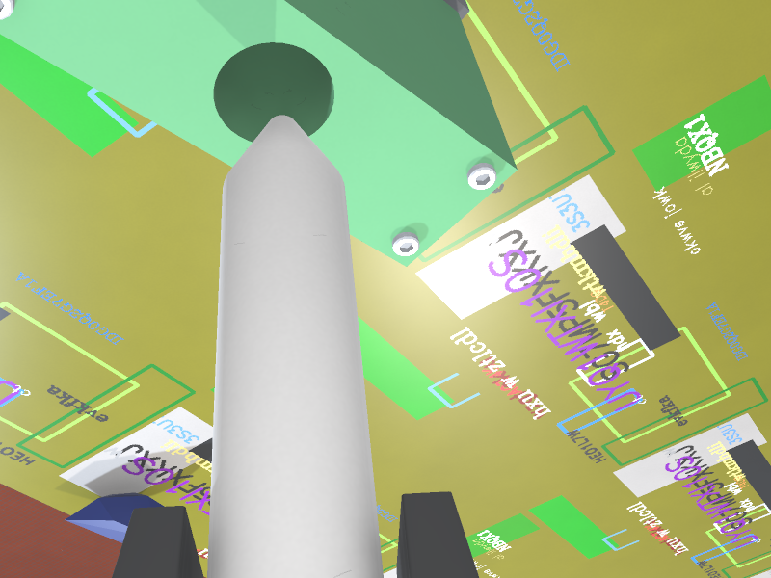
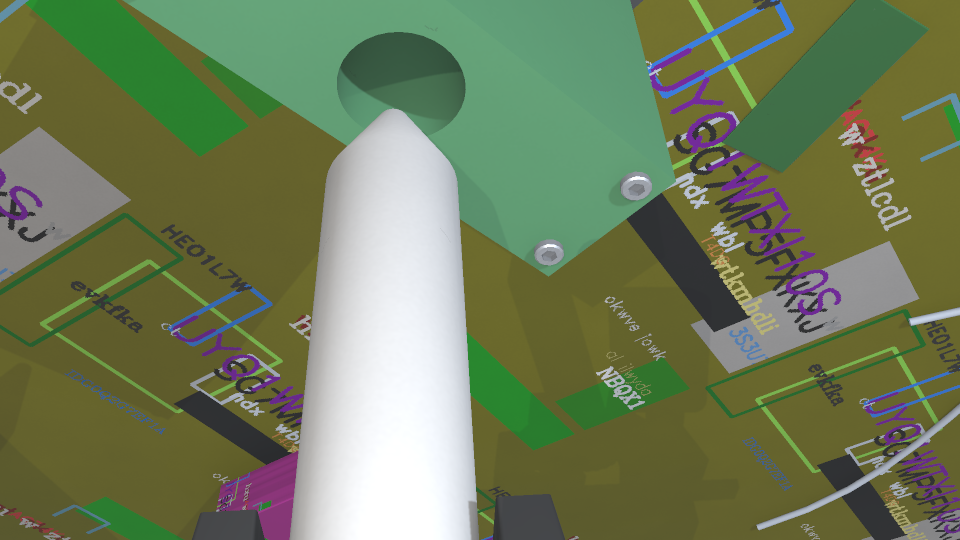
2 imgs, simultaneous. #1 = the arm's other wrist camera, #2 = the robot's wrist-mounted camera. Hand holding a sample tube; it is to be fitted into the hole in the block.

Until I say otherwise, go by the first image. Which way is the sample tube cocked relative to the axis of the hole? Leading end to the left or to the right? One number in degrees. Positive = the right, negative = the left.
2
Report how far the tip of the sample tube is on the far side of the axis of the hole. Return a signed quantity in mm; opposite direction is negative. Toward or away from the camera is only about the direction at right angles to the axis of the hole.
0.0
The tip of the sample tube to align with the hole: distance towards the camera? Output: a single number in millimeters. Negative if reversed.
0.0
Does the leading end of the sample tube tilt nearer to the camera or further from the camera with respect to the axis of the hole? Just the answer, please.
Nearer
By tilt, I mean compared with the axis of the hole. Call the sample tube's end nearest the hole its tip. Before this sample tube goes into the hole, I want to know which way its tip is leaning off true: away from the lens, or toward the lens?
Toward the lens
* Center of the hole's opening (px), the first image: (274, 96)
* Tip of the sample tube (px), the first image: (282, 126)
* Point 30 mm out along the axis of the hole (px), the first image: (282, 199)
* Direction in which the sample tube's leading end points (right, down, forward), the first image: [-0.10, -0.74, 0.66]
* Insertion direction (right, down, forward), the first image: [-0.13, -0.71, 0.69]
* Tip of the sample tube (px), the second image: (393, 121)
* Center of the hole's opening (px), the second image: (401, 88)
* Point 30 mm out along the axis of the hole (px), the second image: (394, 202)
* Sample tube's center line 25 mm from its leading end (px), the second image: (391, 217)
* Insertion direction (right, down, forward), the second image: [-0.02, -0.71, 0.70]
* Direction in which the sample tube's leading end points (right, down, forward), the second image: [-0.05, -0.68, 0.73]
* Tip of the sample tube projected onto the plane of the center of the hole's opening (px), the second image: (395, 88)
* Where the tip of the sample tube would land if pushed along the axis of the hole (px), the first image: (279, 96)
